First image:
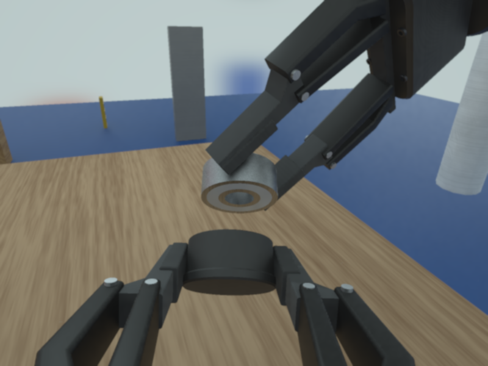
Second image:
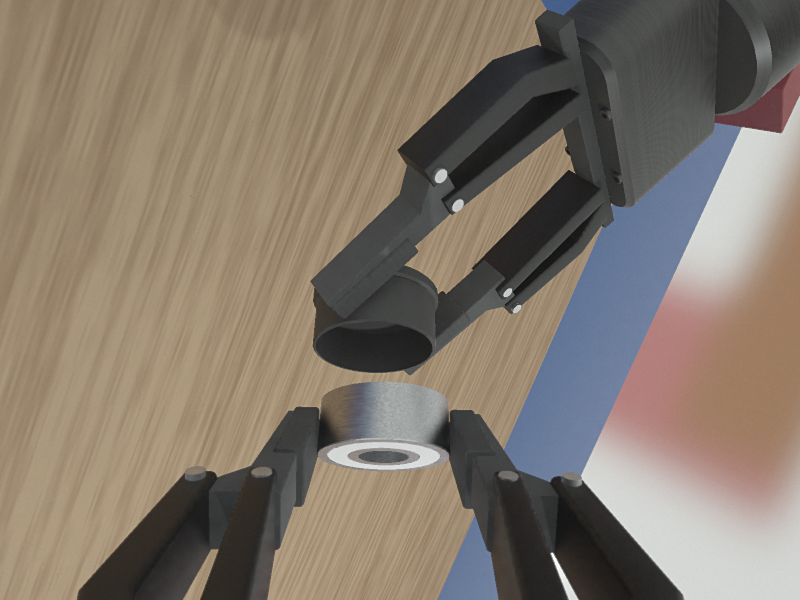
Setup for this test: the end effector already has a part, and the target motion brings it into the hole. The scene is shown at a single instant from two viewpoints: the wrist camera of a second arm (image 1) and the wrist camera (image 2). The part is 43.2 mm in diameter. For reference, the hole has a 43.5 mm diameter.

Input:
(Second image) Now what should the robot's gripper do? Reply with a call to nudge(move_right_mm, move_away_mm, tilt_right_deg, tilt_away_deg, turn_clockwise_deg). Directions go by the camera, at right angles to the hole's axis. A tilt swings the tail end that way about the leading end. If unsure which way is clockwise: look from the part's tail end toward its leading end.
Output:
nudge(-4.2, 6.6, 0, -1, 0)
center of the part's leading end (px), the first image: [239, 198]
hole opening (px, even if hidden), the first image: [230, 243]
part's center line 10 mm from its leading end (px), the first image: [239, 182]
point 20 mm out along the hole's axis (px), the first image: [232, 209]
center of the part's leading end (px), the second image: [384, 404]
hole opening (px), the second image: [374, 349]
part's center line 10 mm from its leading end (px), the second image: [384, 433]
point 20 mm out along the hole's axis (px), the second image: [372, 400]
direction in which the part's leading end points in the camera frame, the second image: [0.01, -0.87, 0.50]
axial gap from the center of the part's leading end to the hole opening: 24 mm
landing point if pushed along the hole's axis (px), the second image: [386, 341]
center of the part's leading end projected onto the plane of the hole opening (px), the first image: [238, 239]
